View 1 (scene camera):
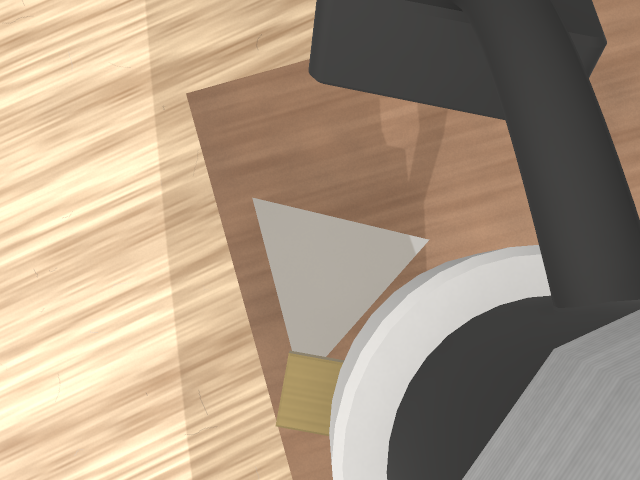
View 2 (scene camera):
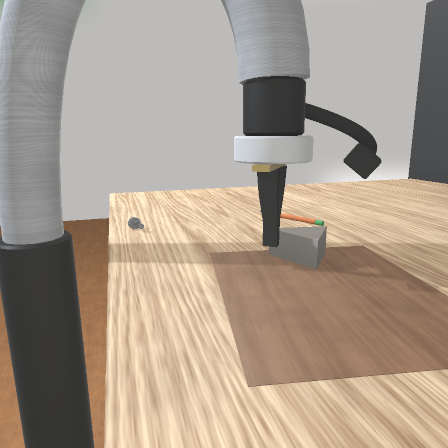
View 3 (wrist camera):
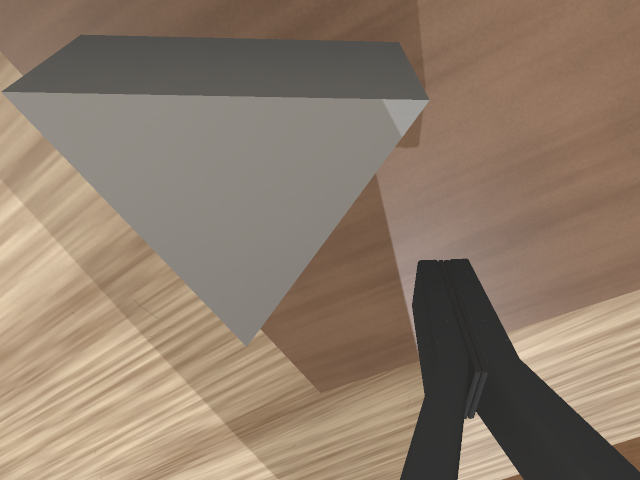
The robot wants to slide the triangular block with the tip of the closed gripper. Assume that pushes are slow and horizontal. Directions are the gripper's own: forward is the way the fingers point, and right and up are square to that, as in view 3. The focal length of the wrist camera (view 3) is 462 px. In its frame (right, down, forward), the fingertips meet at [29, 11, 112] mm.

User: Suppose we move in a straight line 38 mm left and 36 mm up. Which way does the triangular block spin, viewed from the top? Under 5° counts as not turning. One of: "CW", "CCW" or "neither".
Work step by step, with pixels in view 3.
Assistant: The push goes from [439, 284] to [265, 158].
In view 3, it goes mostly left.
The center of mass is at [240, 162]. Projected to the push's height, it's at [235, 185].
The push's line passes above the center of mass.
Pushing left, above the center of mass, turns it counterclockwise.
Answer: CCW

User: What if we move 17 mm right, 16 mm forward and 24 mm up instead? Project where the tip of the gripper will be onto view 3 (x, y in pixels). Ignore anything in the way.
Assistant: [506, 162]
